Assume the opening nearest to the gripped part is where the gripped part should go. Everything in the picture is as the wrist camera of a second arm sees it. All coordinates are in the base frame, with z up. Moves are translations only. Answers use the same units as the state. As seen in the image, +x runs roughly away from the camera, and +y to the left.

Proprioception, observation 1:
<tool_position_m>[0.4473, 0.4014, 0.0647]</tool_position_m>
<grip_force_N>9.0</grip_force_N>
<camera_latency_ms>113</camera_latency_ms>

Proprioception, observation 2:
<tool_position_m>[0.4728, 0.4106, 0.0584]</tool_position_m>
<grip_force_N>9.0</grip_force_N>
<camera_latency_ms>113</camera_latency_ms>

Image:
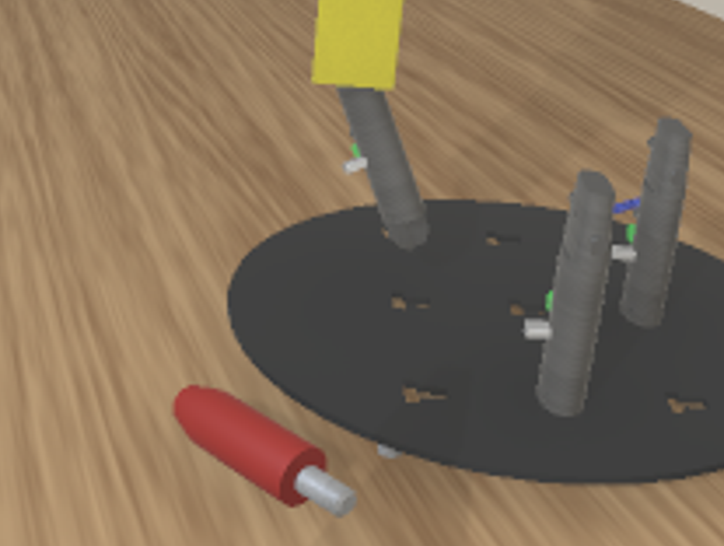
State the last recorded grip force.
9.0 N

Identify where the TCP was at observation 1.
[0.4473, 0.4014, 0.0647]
